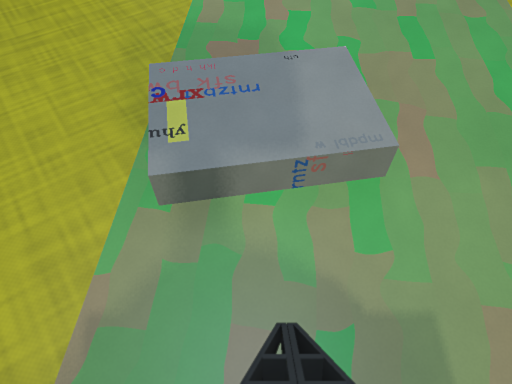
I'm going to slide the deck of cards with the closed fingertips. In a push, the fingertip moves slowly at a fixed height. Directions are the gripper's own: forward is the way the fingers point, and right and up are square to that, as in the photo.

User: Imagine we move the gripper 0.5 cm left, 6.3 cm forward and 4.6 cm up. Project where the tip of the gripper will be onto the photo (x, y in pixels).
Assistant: (265, 141)

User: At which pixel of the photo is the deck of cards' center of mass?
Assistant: (261, 117)

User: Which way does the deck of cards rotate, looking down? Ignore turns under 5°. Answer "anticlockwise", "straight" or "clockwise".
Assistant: straight

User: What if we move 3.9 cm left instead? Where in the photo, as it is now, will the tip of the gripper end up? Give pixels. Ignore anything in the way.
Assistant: (154, 331)
